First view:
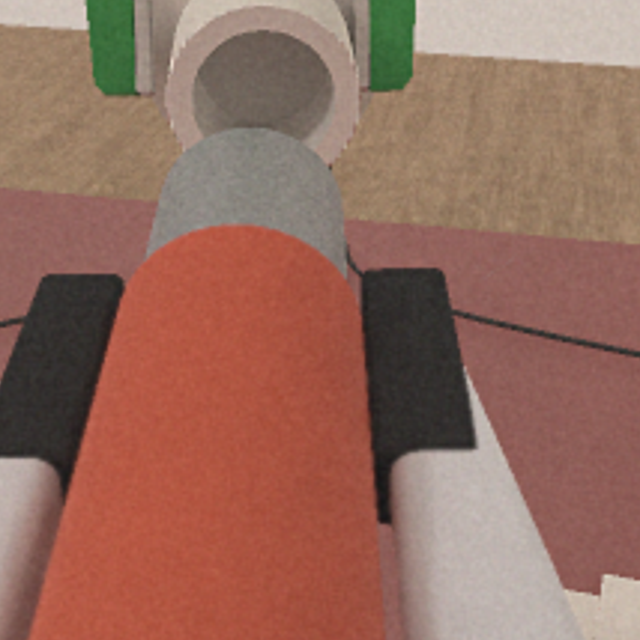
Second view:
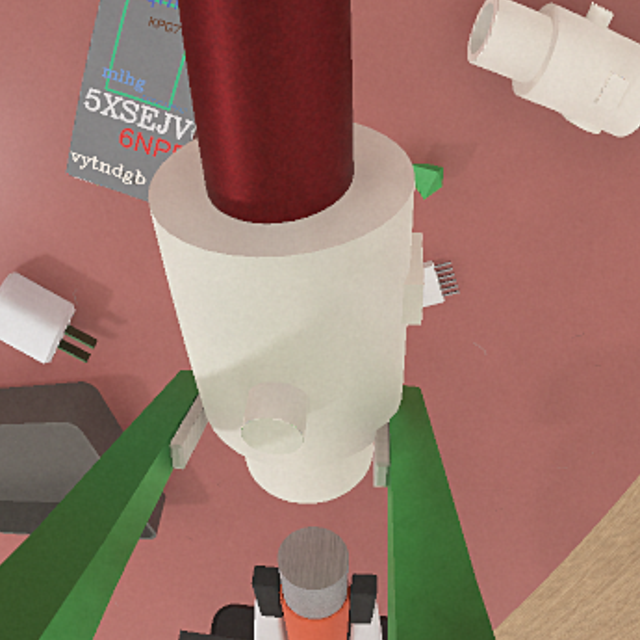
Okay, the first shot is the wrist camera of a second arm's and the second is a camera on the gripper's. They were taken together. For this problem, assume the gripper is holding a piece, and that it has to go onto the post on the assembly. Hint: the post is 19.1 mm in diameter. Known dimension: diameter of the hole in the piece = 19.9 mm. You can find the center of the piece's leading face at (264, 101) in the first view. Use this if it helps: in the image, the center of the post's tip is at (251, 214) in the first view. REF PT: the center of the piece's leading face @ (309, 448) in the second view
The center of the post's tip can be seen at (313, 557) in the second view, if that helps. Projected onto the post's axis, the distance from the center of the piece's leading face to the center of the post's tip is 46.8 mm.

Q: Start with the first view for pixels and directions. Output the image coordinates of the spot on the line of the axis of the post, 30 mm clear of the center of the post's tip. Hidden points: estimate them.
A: (260, 114)
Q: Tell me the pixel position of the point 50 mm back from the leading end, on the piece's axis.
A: (260, 3)
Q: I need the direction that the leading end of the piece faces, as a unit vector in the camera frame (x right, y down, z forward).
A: [0.04, 0.52, -0.85]
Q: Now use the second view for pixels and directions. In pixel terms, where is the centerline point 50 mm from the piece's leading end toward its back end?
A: (288, 263)
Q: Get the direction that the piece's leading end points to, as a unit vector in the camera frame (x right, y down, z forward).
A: [0.02, 0.78, 0.63]
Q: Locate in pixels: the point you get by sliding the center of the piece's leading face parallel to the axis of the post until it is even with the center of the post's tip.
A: (313, 543)
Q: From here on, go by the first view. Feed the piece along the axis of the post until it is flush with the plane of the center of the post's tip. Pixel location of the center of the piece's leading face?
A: (250, 251)
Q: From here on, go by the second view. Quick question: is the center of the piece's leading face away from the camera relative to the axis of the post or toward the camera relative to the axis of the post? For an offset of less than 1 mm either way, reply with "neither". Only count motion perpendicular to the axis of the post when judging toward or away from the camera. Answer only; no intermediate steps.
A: Away
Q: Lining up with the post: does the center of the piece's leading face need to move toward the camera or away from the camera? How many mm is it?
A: Toward, 4.3 mm
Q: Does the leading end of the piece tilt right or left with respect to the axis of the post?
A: Right
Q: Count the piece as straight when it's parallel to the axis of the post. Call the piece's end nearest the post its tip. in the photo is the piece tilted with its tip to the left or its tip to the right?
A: right
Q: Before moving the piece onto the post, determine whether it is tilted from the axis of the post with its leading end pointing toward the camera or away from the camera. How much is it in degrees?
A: 0°
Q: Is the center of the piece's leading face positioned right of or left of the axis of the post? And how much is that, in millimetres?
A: Right, 0.3 mm
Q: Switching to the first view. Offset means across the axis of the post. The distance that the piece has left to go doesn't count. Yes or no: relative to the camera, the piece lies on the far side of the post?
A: Yes
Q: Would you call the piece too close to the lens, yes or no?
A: No
